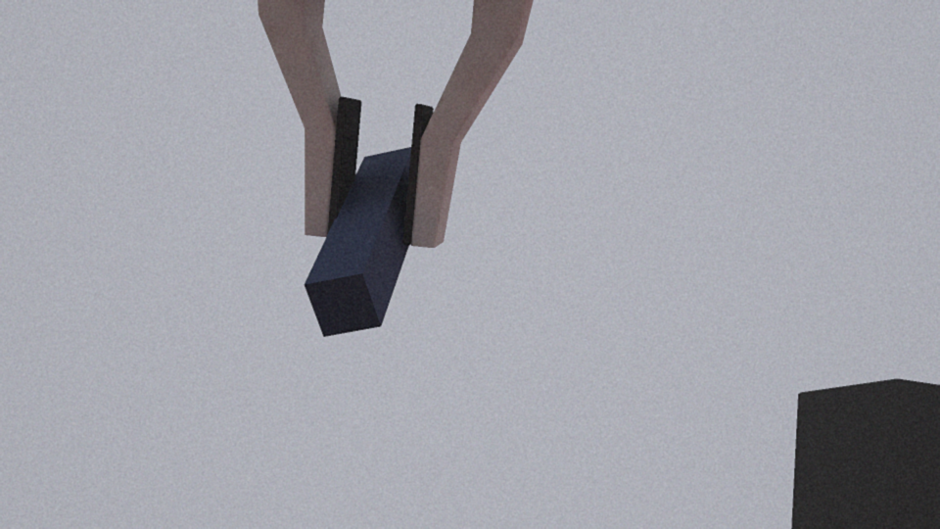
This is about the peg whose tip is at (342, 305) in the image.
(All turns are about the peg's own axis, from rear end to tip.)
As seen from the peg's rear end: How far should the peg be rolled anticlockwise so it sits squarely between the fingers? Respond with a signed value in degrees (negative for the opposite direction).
18
